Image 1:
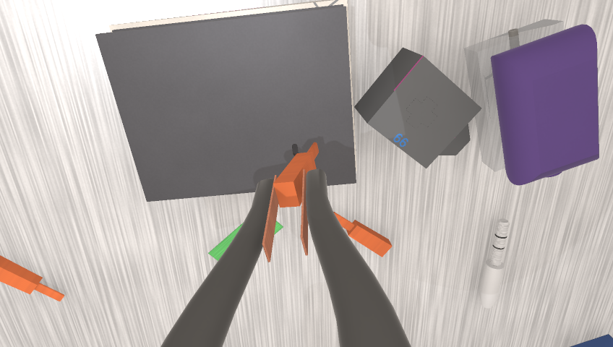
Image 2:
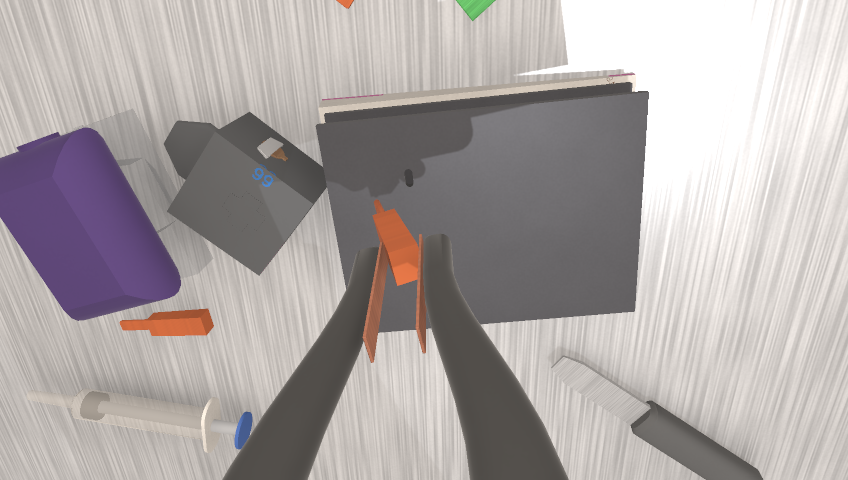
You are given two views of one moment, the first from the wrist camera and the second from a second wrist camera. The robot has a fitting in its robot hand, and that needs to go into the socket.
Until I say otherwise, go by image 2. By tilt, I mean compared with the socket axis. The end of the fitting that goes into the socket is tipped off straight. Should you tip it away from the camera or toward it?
toward
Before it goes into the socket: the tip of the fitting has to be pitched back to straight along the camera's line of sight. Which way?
Toward the lens
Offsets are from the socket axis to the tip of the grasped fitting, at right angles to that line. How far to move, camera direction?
7 mm toward the camera.
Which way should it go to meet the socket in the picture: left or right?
Right
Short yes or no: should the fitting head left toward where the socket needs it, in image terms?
No
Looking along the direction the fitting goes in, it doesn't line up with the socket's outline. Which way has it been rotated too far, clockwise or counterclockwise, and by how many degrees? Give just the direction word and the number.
counterclockwise 7
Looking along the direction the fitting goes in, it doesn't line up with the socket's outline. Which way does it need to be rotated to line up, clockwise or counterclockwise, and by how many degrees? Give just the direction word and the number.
clockwise 7
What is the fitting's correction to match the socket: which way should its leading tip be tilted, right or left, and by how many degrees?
Right, 14 degrees
